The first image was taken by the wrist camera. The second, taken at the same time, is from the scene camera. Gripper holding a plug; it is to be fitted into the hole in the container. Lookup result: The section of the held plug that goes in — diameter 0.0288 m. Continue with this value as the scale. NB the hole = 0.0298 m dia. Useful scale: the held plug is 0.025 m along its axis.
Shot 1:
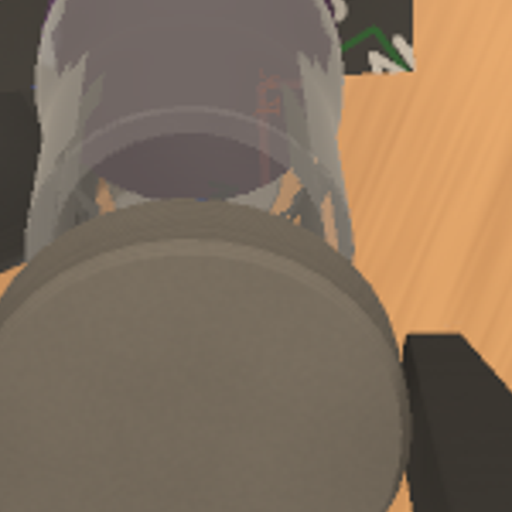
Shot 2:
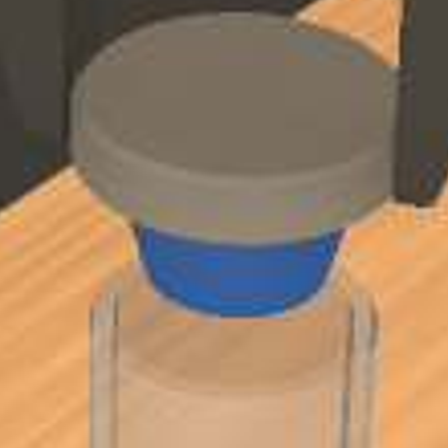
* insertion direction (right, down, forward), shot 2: [-0.04, 0.88, 0.48]
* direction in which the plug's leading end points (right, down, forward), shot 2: [-0.04, 0.88, 0.48]
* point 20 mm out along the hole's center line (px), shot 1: [188, 365]
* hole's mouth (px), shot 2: [234, 314]
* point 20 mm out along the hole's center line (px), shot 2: [238, 177]

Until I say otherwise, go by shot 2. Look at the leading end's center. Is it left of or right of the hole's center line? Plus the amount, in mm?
0.0 mm
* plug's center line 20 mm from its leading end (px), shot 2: [241, 125]
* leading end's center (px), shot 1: [189, 293]
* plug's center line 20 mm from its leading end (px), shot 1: [189, 410]
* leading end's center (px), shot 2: [236, 265]
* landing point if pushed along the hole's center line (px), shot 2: [234, 314]
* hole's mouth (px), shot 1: [189, 257]
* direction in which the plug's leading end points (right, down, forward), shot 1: [0.01, -0.32, 0.95]
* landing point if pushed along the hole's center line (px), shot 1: [189, 257]

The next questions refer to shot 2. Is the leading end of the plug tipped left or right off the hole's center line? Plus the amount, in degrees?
left, 0.1°

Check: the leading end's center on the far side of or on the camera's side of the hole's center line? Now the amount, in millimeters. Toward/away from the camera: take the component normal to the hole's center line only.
0.0 mm

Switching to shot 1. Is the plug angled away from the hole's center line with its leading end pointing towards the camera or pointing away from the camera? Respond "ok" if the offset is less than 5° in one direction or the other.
ok
